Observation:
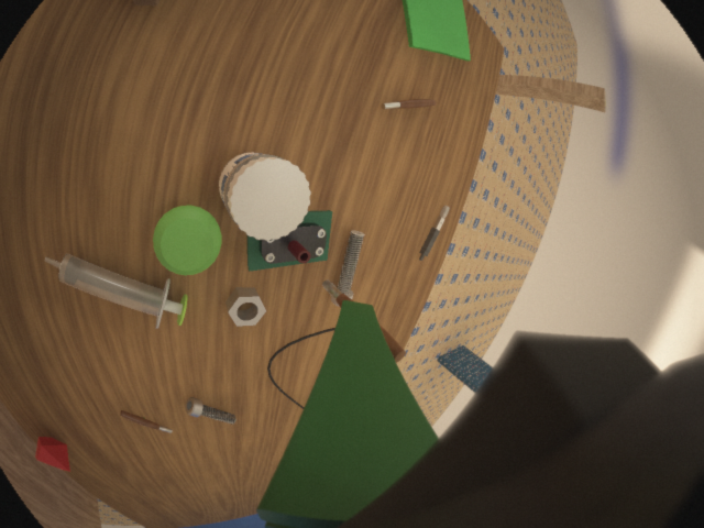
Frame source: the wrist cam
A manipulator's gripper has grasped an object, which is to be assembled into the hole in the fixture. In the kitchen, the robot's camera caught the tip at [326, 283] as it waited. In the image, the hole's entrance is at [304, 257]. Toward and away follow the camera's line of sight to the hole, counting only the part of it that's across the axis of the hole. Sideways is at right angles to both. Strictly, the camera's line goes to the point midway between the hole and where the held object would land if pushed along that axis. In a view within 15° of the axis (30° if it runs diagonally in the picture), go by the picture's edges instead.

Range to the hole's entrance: 16.0 cm
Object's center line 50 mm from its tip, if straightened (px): [383, 340]

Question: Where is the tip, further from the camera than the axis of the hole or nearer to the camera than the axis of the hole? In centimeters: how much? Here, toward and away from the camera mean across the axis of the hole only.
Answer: Further, 0.29 cm

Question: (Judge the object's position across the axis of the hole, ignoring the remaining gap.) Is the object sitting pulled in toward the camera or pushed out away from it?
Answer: Pushed out away from the camera, 2.9 mm.
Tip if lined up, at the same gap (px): [325, 278]
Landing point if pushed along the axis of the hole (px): [305, 261]

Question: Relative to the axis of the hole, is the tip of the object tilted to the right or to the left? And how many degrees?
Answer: 0°
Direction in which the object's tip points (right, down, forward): [-0.54, -0.42, 0.73]
